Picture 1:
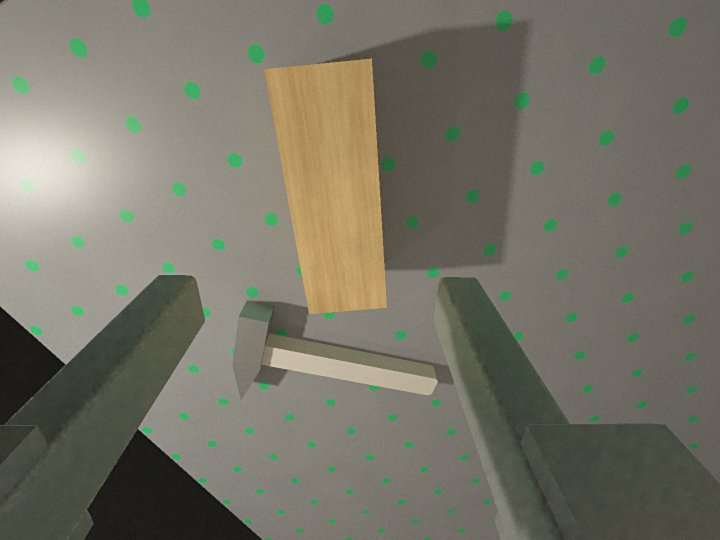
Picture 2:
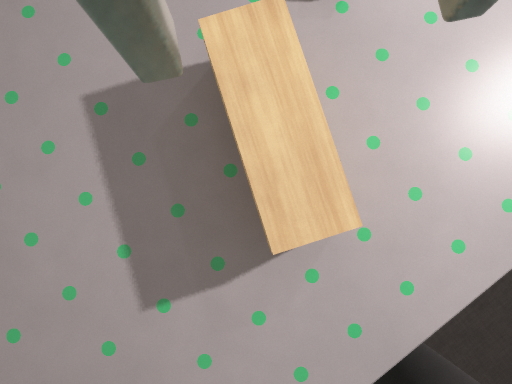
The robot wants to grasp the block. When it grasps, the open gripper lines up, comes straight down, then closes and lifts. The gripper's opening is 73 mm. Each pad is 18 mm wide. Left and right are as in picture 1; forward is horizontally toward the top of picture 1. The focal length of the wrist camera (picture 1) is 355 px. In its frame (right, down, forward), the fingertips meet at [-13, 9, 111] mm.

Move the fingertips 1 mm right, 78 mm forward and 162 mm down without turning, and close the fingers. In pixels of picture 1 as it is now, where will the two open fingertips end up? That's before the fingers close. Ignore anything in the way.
[277, 50] and [396, 53]

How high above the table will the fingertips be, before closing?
24 mm

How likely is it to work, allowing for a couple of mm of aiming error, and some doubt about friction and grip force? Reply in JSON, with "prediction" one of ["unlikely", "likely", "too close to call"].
{"prediction": "too close to call"}

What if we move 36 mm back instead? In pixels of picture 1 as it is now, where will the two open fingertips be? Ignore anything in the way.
[222, 384] and [425, 384]

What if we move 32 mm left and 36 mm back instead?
[132, 386] and [337, 386]

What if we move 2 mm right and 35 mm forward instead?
[183, 185] and [456, 189]

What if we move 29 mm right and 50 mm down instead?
[312, 237] and [477, 238]
